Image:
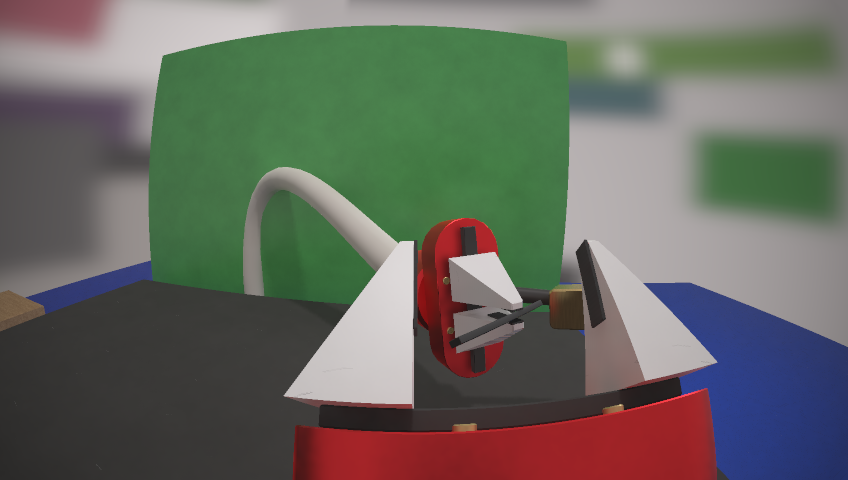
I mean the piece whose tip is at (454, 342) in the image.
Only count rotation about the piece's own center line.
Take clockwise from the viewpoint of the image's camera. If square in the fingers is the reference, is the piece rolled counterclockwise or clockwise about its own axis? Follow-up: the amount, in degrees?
29 degrees counterclockwise
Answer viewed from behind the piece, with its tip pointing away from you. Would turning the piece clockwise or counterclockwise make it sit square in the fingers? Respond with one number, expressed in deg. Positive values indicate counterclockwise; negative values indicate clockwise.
29
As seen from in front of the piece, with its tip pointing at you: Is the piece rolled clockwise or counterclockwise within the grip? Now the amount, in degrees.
29 degrees counterclockwise
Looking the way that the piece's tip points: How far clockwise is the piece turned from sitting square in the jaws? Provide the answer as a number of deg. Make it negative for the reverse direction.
29
